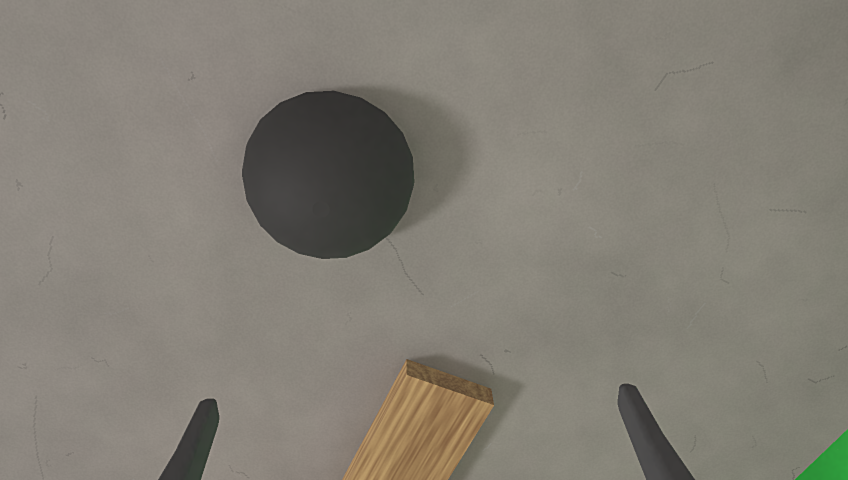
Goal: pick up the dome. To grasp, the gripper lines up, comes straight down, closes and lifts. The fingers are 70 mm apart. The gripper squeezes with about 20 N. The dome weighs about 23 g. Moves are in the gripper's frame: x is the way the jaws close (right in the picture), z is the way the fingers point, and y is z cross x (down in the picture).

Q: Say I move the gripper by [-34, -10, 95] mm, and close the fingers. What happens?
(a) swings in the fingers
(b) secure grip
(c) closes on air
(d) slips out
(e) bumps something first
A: d
